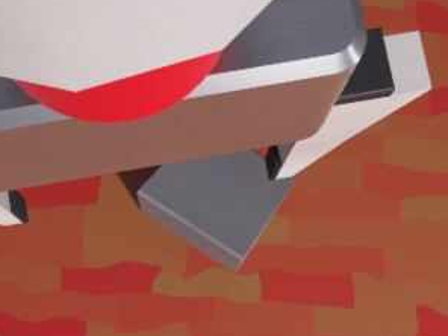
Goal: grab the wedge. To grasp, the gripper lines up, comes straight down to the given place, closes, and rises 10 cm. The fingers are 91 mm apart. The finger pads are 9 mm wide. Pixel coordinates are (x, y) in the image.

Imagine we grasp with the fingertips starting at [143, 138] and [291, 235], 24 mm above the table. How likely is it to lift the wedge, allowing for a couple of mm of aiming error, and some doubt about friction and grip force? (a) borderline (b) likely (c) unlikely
b
